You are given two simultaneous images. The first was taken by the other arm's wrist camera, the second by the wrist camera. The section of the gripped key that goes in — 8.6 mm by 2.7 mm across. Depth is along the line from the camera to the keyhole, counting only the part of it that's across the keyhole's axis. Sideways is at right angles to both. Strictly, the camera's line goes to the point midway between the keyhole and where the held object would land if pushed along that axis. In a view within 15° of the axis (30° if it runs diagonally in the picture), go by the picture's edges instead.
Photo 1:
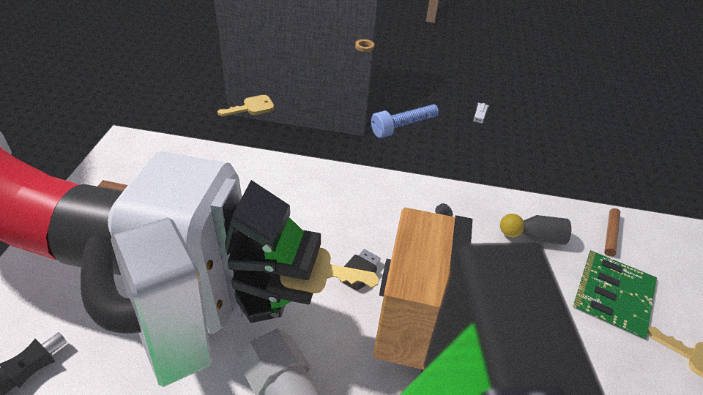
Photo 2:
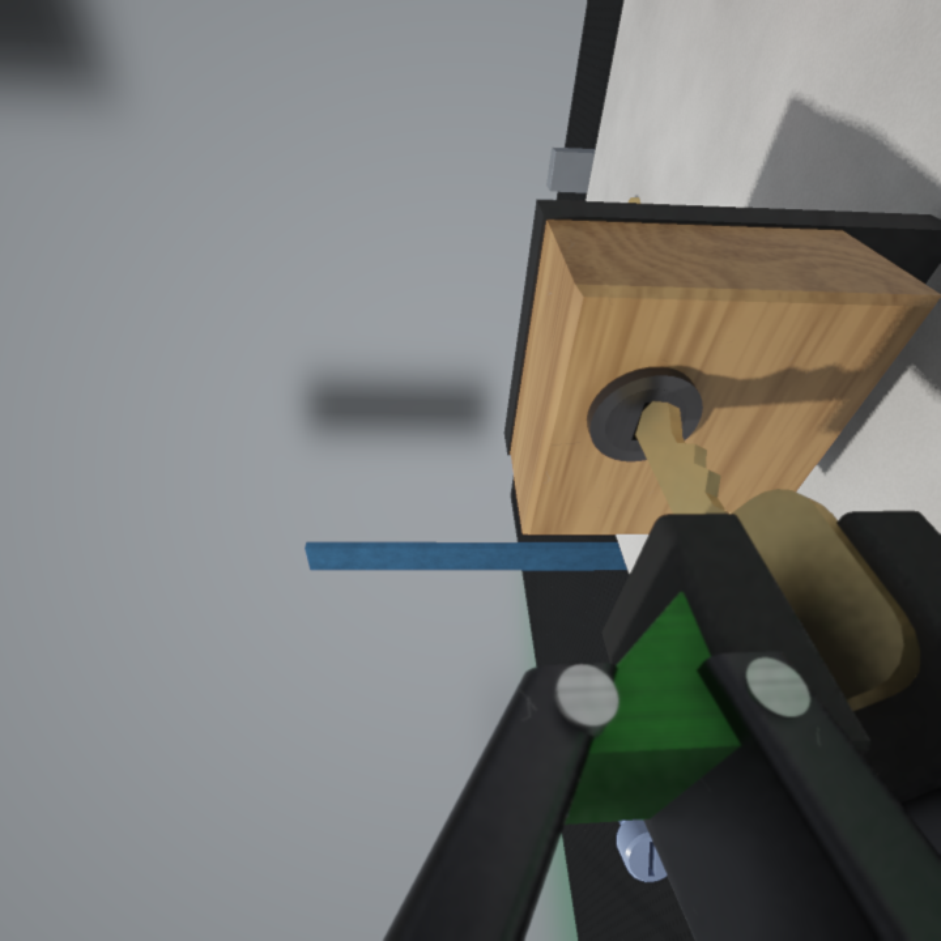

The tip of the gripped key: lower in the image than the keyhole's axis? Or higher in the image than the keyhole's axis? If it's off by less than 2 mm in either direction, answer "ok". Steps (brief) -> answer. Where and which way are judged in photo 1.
Tip at (378, 282), keyhole at (382, 276)
Gap along the axis ≈ 1.6 mm
Pushed straight in, it lands at (381, 282)
Its miss has a component of 5.8 px toward the bottom of the picture
Scale that way ≈ 1.91 px/mm
Offset = 5.8 / 1.91 = 3.0 mm
=> lower

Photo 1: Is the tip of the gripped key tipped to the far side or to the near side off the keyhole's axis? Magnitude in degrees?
near side, 1 degree

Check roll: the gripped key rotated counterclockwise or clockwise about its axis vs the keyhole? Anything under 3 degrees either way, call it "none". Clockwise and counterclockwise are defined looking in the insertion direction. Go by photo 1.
clockwise

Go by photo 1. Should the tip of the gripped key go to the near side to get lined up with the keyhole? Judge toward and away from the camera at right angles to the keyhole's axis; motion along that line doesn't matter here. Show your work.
Photo 1: tip at (378, 282), keyhole at (382, 276)
Photo 2: tip at (653, 409), keyhole at (645, 422)
Let g be the gap along the axis, d the offset away from photo 1's camera, and s the offset downward in photo 1
s ≈ 3.1 mm
In photo 1 it looks 1.7 mm out along the axis: 1.0 g - 0.02 d = 1.7
In photo 2 it looks -1.5 mm out along the axis: 0.7 g + 0.68 d - 0.23 s = -1.5
Solving: g = 1.6 mm, d = -2.8 mm
=> no

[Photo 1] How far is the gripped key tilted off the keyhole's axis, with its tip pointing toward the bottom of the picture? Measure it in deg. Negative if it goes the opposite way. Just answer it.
-1

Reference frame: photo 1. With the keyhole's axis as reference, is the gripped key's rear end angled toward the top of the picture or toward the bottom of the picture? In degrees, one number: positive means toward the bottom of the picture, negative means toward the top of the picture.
1

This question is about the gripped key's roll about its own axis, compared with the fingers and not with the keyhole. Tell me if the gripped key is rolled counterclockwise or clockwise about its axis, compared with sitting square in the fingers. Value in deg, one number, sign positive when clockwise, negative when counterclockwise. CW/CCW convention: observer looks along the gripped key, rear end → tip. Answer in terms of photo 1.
27

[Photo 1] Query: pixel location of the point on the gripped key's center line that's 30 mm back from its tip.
(323, 271)

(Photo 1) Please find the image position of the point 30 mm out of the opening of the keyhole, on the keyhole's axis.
(328, 265)

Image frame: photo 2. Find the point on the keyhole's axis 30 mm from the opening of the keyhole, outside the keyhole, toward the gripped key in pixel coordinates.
(707, 556)

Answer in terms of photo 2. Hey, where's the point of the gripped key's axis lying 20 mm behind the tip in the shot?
(698, 492)

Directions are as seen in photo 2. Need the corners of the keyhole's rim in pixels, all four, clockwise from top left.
(644, 402), (660, 402), (645, 440), (630, 440)

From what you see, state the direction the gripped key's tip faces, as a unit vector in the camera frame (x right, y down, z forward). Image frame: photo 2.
[-0.06, -0.69, 0.72]

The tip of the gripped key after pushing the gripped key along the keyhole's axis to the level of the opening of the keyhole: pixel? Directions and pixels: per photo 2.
(650, 403)
